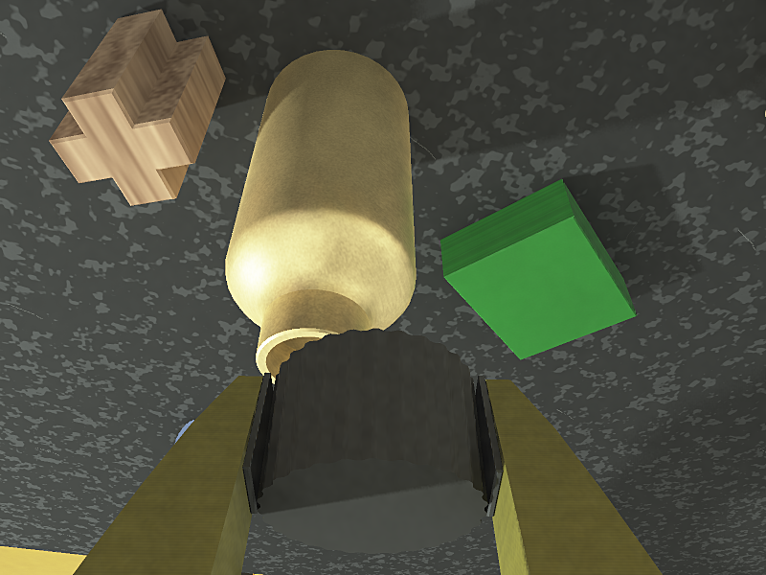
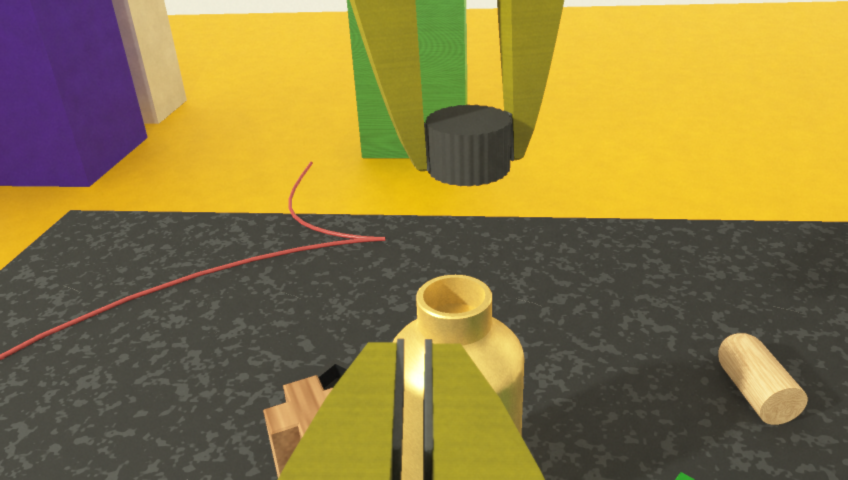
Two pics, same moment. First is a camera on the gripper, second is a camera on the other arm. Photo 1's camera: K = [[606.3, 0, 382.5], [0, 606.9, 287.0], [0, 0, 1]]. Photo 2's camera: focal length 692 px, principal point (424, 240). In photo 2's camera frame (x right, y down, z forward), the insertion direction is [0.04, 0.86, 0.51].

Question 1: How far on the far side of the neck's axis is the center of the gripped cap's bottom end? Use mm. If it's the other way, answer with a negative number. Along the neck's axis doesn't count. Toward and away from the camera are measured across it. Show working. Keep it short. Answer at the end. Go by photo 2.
Photo 2: leading end at (468, 168), neck at (454, 294)
Photo 1: leading end at (374, 390), neck at (312, 365)
Let g be the gap along the axis, d the offset away from photo 2's camera, and s the offset to the right in photo 2
s ≈ 6.8 mm
In photo 2 it looks 52.2 mm out along the axis: 0.82 g + 0.57 d - 0.01 s = 52.2
In photo 1 it looks 3.4 mm out along the axis: 0.82 g - 0.57 d + 0.06 s = 3.4
Solving: g = 33.7 mm, d = 43.2 mm
=> 43.2
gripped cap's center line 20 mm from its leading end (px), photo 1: (372, 503)
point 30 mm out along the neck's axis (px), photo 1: (301, 474)
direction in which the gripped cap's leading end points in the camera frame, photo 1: [0.00, -0.73, 0.68]
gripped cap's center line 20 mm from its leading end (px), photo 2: (468, 122)
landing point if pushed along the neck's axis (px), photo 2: (469, 238)
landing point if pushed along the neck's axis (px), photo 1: (376, 255)

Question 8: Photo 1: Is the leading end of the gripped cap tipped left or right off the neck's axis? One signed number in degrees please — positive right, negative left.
0
